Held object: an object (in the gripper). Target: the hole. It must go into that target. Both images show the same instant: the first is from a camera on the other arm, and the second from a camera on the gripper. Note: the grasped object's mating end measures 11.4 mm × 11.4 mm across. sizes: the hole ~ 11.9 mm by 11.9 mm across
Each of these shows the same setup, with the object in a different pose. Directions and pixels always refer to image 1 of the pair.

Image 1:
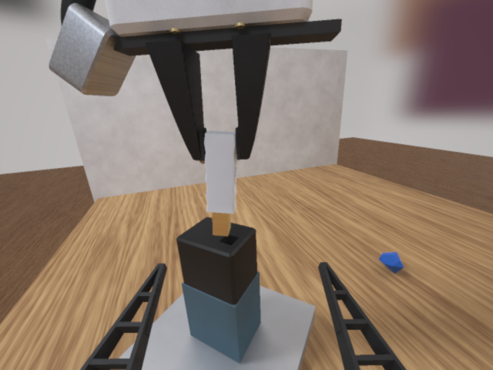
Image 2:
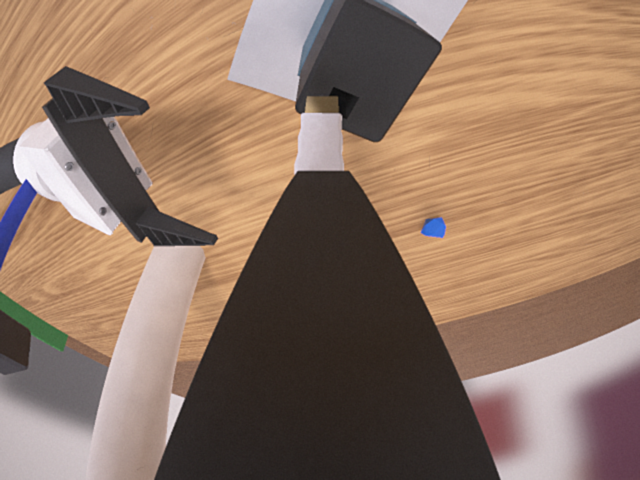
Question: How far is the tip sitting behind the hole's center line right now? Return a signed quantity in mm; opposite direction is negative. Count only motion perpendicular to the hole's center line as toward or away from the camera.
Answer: -6.7

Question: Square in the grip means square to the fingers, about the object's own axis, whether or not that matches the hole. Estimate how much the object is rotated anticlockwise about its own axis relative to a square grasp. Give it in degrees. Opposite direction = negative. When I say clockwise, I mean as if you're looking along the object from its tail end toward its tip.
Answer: 0

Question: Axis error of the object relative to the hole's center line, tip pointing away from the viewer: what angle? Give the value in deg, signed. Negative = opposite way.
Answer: 2

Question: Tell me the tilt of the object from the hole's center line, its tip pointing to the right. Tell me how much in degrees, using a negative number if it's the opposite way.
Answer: -4

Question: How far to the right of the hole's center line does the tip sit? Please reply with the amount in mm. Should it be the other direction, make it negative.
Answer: -5.0

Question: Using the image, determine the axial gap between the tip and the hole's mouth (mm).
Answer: 12.0 mm

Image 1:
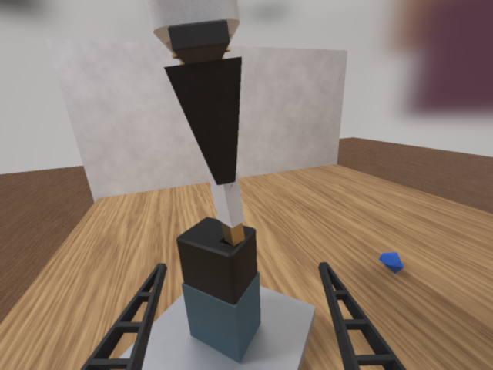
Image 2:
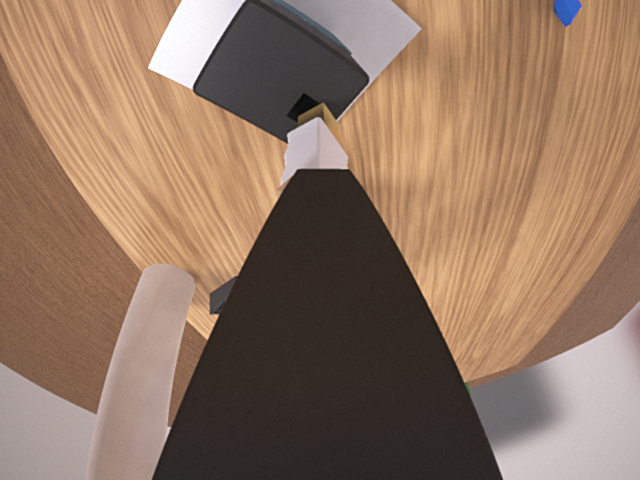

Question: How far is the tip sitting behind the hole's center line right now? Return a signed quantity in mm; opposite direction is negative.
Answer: -2.9

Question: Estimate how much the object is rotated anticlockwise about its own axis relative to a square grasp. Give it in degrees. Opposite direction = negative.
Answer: 32

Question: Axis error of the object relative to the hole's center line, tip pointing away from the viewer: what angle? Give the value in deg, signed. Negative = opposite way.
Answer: 4

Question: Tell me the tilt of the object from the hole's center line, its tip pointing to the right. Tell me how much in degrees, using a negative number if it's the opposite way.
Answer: 6

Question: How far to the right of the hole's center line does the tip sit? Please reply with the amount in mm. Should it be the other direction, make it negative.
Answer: 4.6

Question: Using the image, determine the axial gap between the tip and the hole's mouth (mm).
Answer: 1.0 mm

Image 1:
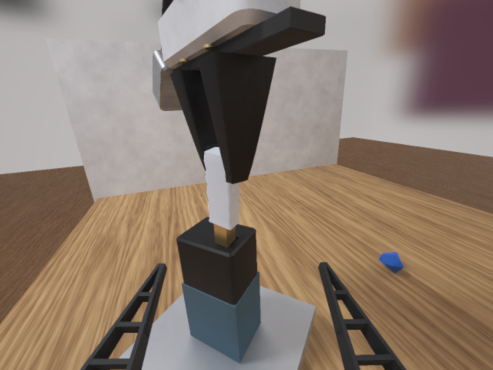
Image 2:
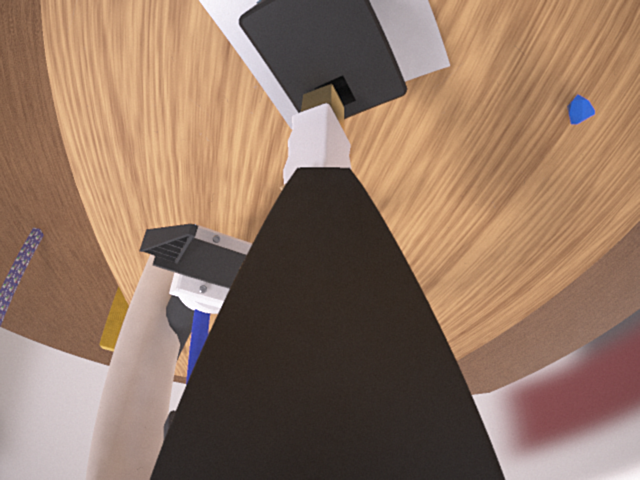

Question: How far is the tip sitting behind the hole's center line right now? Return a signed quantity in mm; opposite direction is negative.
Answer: -3.7

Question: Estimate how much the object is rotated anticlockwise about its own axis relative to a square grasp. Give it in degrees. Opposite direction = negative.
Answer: 25

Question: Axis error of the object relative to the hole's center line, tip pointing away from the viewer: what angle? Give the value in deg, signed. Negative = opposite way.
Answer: 8

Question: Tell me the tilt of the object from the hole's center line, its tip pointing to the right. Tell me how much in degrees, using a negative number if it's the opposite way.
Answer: -2

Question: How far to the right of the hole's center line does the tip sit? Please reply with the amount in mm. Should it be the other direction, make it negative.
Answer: -3.0

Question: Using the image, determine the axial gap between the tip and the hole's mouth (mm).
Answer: 1.3 mm

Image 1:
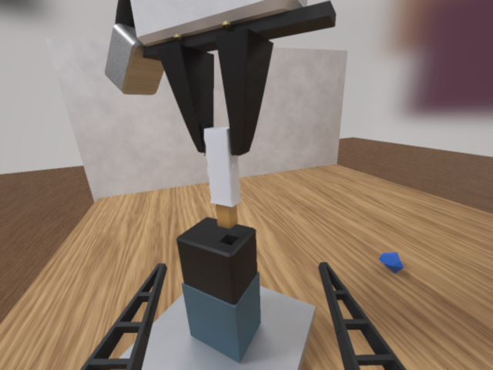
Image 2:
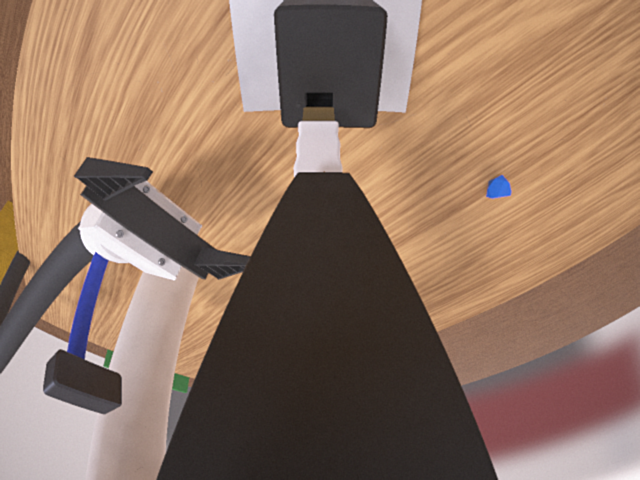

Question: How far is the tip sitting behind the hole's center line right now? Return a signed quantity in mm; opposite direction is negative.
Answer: 0.0

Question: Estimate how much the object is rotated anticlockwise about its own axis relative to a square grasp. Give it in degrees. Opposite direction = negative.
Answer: 0

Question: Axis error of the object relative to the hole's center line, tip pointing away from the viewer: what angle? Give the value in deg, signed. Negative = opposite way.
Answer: 0

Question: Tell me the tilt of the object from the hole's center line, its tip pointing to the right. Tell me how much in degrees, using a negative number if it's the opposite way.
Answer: 0

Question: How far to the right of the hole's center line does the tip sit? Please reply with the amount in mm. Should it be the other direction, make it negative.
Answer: 0.0

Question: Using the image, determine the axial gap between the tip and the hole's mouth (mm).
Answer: 13.8 mm

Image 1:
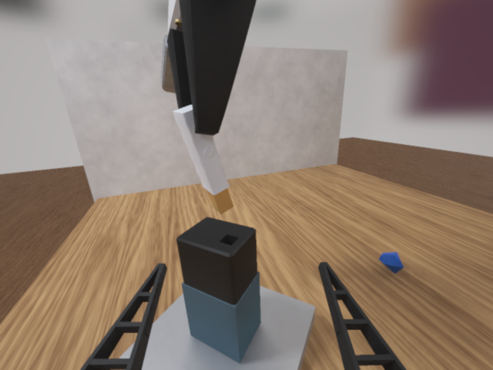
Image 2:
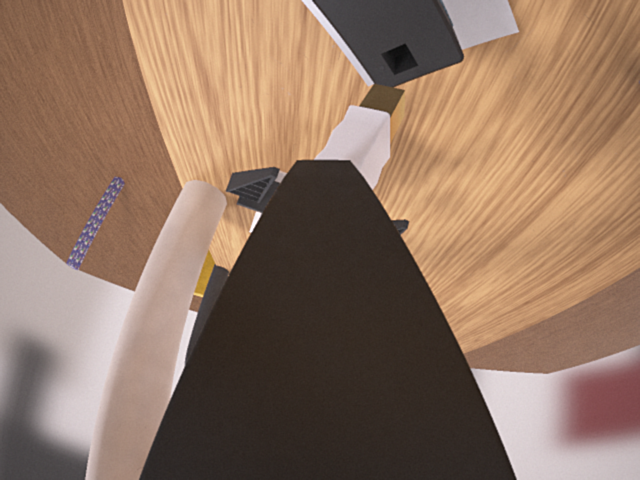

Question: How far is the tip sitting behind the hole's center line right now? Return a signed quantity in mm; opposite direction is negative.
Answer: -3.1

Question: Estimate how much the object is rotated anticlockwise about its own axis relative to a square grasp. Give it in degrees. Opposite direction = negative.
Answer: 3

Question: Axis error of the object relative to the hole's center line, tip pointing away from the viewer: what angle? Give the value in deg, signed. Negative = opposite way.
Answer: 10

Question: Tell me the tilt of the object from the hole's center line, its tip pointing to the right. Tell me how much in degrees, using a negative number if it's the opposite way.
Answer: 13

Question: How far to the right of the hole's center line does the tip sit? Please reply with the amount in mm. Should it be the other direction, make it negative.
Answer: -2.1

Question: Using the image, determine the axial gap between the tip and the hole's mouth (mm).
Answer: 29.7 mm

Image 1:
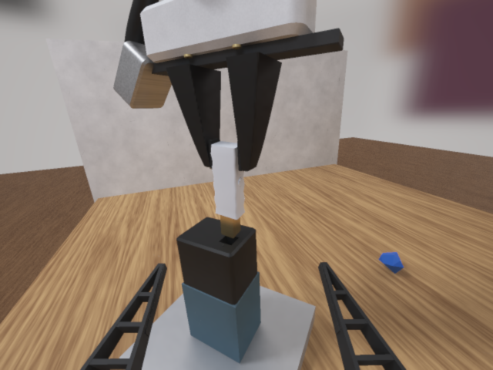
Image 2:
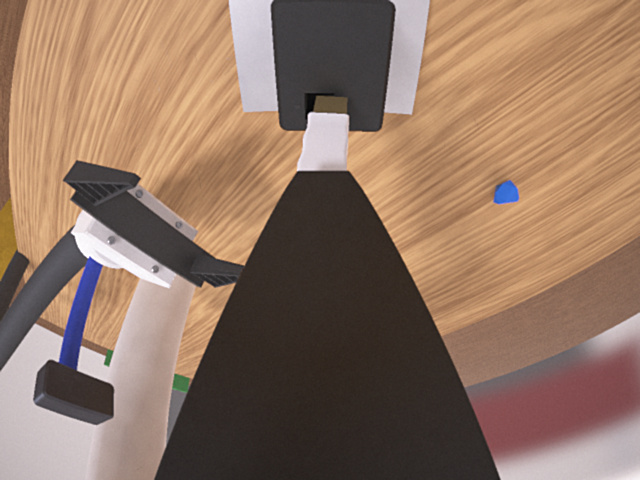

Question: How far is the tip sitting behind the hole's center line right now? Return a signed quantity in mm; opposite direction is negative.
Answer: 4.2

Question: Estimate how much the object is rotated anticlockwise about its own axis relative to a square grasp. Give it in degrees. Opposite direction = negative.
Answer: 0

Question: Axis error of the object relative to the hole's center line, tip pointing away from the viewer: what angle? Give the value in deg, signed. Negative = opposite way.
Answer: 6

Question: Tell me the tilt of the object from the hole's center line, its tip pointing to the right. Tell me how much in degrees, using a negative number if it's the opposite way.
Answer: -1

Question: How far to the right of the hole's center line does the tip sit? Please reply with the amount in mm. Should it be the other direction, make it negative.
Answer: 2.0

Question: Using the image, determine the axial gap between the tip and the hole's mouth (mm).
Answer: 3.6 mm
